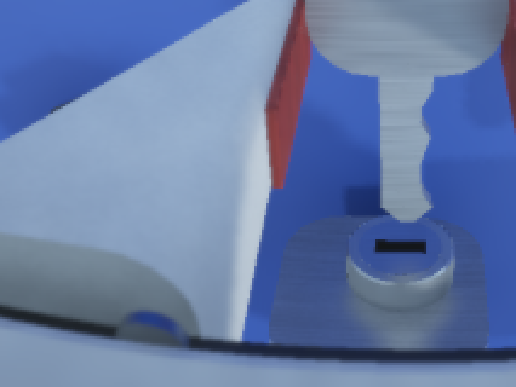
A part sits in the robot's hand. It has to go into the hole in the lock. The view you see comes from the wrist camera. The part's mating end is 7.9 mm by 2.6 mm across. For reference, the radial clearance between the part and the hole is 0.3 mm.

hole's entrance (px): (400, 246)
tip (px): (407, 215)
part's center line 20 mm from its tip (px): (406, 118)
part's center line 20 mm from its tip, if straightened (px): (408, 117)
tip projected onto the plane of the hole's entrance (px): (406, 246)
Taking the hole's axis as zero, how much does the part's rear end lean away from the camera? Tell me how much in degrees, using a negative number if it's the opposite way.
0
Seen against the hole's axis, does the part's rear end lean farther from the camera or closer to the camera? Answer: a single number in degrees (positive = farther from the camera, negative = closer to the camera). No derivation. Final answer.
0
